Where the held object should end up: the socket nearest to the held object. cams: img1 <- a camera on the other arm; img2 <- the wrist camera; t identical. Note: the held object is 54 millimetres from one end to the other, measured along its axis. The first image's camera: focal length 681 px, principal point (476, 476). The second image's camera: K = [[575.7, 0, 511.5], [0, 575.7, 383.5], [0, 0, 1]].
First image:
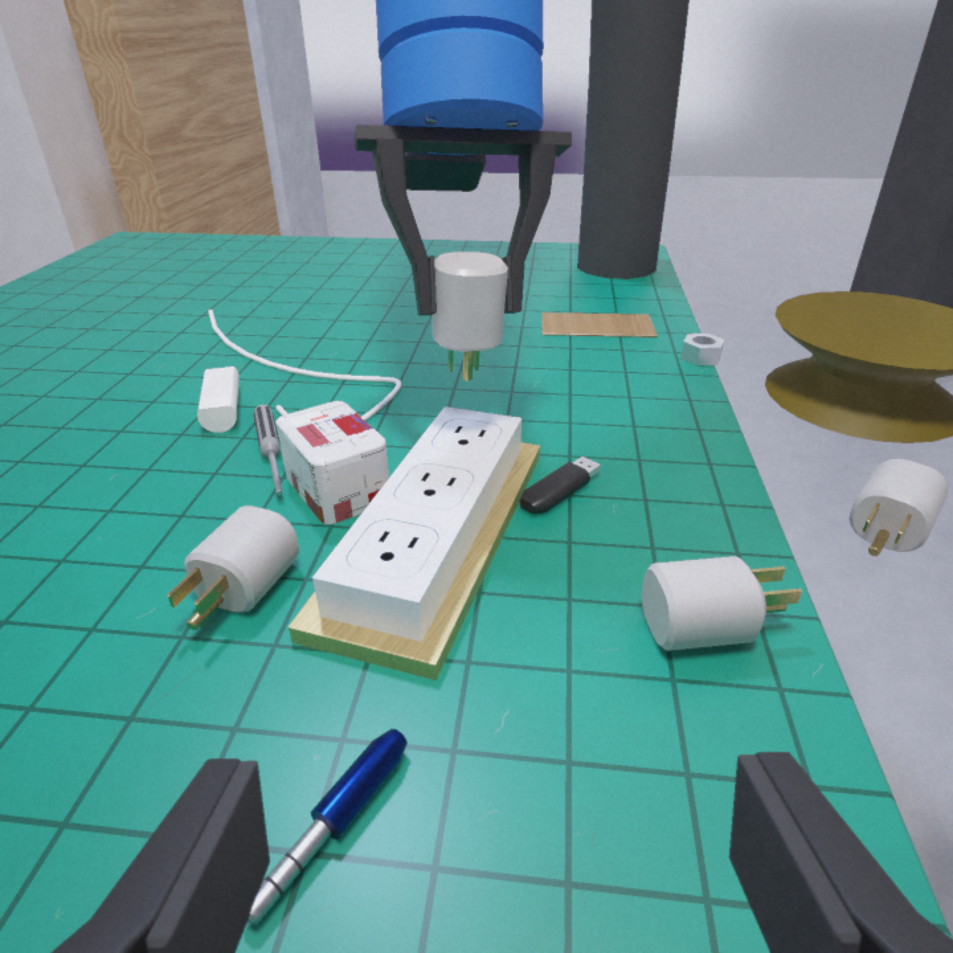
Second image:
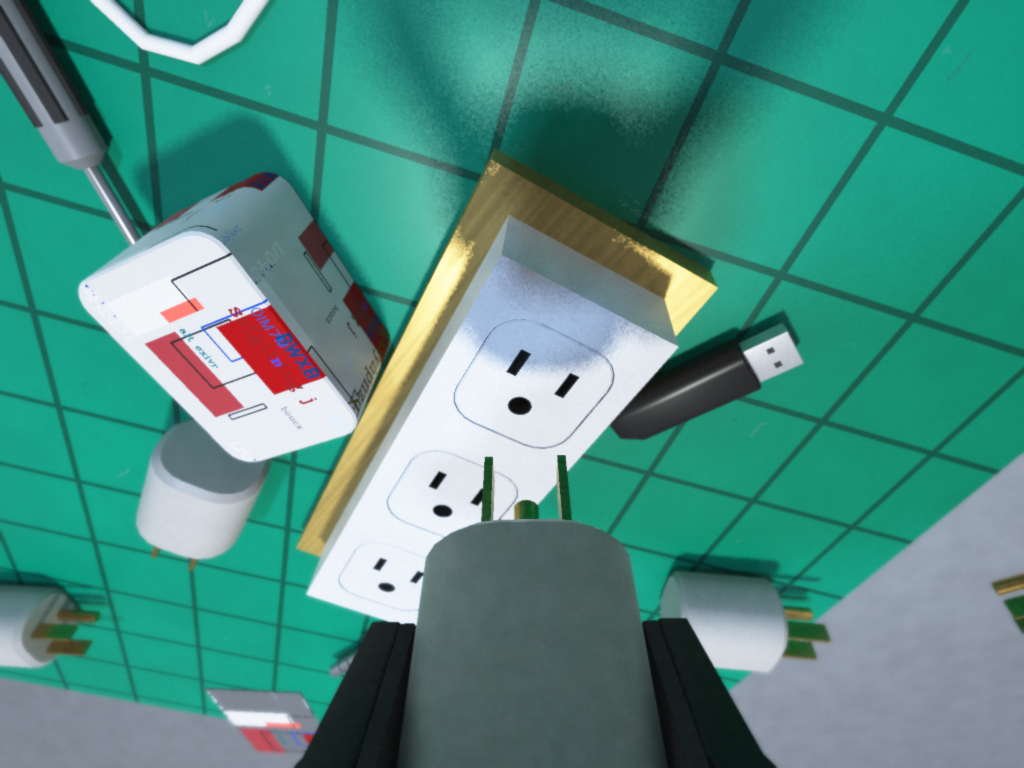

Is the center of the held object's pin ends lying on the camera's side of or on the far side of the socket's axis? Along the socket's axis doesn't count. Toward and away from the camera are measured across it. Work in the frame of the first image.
Far side

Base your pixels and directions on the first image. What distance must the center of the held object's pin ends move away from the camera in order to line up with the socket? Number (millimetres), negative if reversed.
-3.6

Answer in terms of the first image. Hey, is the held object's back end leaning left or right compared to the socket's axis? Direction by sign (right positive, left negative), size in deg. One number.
+4

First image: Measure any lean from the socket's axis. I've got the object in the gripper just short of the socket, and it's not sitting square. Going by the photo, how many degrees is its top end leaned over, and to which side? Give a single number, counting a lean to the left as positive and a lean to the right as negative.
-4°

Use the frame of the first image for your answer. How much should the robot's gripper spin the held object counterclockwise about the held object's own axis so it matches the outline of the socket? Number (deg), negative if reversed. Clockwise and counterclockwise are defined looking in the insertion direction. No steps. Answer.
-30

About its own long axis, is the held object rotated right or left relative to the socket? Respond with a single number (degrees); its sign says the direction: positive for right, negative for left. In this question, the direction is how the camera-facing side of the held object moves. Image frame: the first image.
+30

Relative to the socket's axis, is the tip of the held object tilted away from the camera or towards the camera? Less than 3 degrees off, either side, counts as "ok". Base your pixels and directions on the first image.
ok

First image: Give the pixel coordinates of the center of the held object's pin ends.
(464, 373)

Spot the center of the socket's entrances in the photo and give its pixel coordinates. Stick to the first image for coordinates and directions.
(467, 436)

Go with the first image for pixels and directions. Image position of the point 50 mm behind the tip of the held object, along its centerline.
(470, 270)

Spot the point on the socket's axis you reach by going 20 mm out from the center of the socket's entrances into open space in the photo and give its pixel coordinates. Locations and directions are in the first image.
(466, 401)

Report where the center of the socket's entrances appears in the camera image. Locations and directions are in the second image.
(531, 389)

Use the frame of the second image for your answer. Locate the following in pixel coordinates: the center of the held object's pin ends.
(525, 485)

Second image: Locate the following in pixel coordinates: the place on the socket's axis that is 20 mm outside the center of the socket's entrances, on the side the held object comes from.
(528, 450)

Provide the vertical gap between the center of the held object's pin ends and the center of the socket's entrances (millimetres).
32.9 mm

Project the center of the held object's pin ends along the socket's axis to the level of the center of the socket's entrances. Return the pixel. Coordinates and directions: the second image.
(532, 377)

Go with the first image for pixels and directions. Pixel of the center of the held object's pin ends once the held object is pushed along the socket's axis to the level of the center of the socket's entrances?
(465, 432)

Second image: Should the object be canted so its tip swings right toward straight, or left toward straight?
Right

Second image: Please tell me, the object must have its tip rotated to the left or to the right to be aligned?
To the right.
